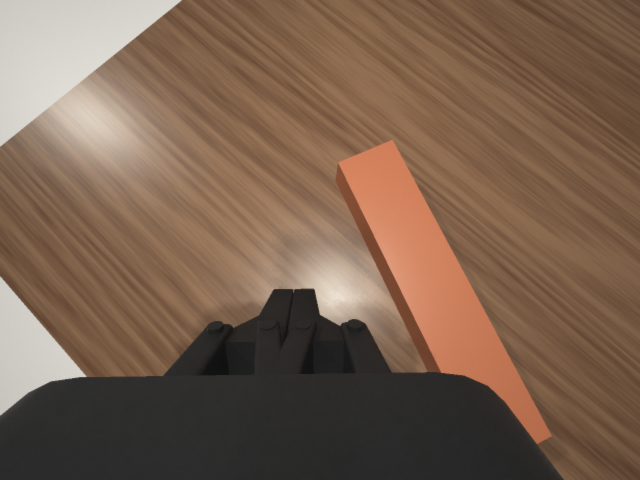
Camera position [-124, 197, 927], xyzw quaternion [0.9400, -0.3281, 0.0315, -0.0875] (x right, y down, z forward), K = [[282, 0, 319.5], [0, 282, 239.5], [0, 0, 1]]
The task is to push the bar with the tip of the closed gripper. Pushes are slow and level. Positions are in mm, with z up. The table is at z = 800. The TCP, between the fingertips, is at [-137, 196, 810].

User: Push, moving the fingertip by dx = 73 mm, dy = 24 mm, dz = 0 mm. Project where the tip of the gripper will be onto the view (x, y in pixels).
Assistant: [391, 166]

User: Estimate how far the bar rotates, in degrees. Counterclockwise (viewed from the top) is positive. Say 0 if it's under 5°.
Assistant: -26

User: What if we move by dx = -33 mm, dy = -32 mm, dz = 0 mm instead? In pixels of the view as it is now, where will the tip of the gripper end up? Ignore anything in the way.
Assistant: [278, 441]

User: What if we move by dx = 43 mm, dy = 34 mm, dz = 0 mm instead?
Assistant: [325, 189]
